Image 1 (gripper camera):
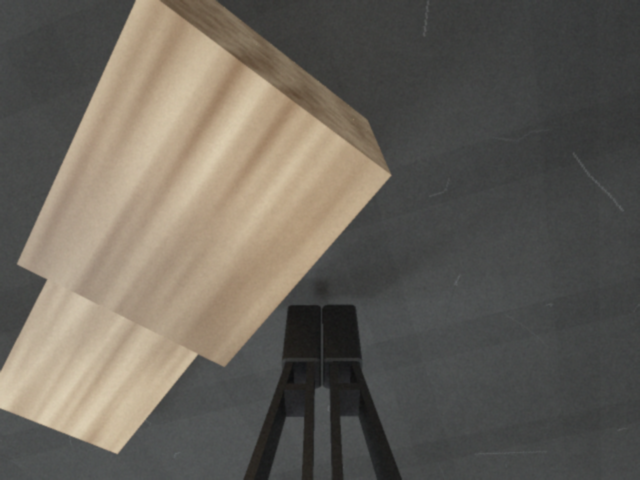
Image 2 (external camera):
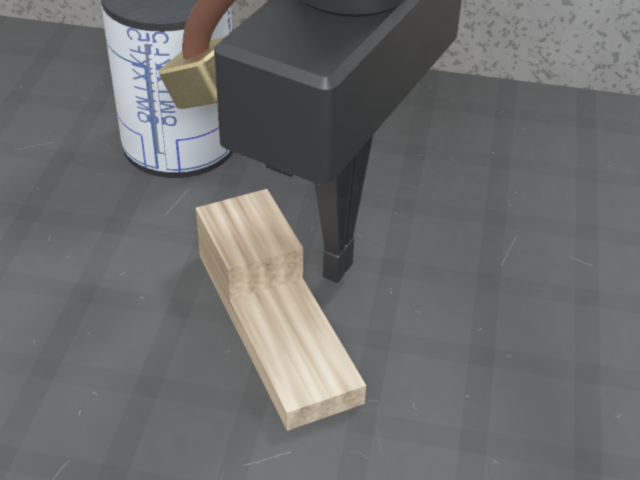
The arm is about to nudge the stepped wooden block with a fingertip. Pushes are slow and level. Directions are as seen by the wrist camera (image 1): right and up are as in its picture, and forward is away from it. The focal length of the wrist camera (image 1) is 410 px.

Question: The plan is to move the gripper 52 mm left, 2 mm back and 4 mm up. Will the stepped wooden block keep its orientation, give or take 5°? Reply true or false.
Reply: false

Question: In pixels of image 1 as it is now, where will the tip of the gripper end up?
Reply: (132, 305)

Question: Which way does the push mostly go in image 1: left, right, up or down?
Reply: left

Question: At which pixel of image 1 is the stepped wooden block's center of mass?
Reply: (170, 252)

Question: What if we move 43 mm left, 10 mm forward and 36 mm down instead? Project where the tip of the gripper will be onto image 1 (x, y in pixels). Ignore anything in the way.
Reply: (181, 430)

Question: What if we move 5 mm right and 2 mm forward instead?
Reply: (340, 316)

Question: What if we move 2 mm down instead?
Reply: (321, 326)
